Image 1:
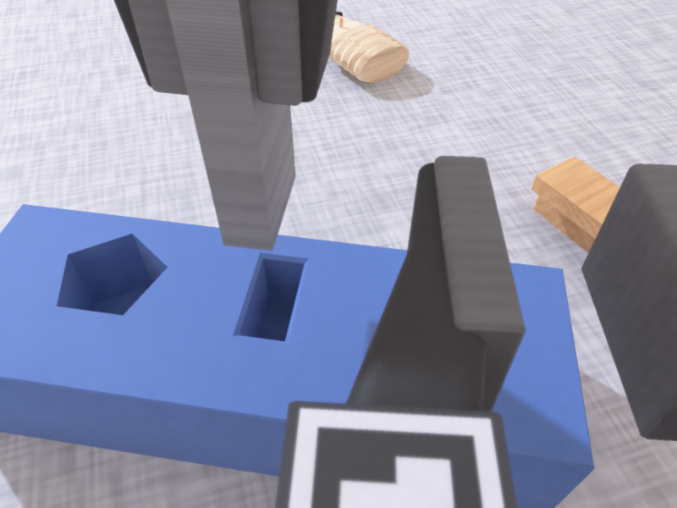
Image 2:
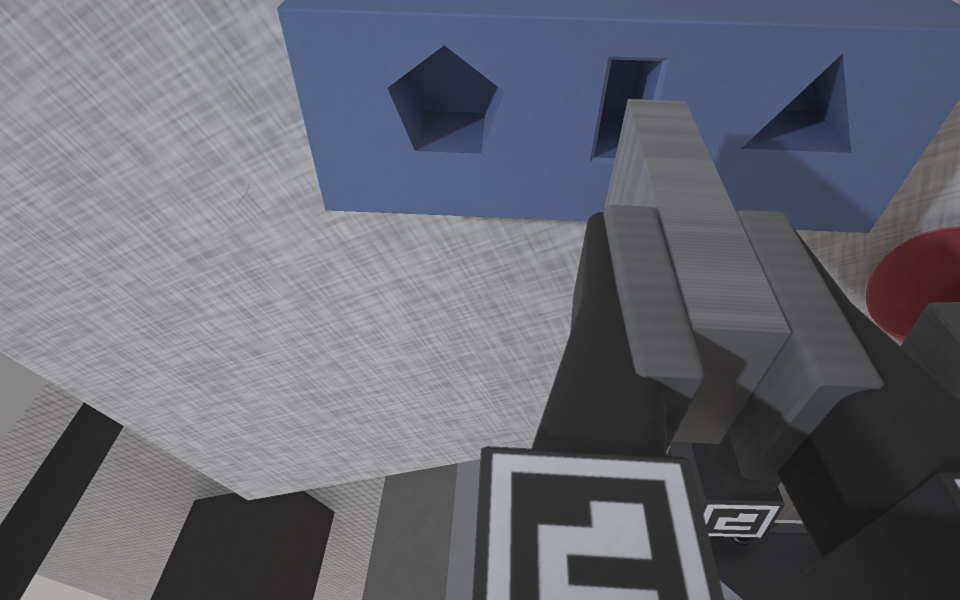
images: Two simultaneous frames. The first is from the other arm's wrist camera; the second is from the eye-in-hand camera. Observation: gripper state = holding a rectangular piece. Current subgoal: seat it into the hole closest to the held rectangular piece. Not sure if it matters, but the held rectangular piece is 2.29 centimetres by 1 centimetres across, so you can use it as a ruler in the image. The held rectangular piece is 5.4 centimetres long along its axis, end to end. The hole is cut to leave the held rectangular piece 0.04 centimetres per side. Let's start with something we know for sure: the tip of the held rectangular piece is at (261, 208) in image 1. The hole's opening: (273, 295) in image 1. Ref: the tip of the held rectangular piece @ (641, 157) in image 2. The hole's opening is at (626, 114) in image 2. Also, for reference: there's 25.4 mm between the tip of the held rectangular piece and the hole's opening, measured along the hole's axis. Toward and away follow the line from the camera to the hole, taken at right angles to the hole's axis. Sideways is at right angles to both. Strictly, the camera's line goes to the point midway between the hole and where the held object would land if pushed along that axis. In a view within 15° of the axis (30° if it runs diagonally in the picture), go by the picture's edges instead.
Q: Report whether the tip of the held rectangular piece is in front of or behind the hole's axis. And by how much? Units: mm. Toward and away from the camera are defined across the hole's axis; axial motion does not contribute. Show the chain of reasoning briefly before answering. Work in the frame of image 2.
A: Image 2: leading end at (641, 157), hole at (626, 114)
Image 1: leading end at (261, 208), hole at (273, 295)
Let g be the gap along the axis, d the offset away from image 2's camera, and s the offset to the right in image 2
s ≈ 0.5 mm
In image 2 it looks 8.6 mm out along the axis: 0.47 g + 0.88 d = 8.6
In image 1 it looks 18.4 mm out along the axis: 0.61 g - 0.79 d + 0.11 s = 18.4
Solving: g = 25.3 mm, d = -3.7 mm
So: in front, 3.7 mm
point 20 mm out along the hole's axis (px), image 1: (266, 239)
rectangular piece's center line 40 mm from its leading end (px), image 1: (234, 24)
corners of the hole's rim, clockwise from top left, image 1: (262, 255), (304, 261), (284, 339), (238, 332)
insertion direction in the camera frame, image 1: [-0.01, 0.66, 0.75]
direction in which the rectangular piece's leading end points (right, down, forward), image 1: [0.00, 0.66, 0.75]
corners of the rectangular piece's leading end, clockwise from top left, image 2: (628, 99), (685, 101), (653, 208), (605, 205)
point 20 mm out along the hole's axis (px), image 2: (640, 160)
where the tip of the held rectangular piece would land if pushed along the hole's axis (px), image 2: (623, 99)
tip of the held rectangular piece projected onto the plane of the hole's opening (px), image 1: (271, 282)
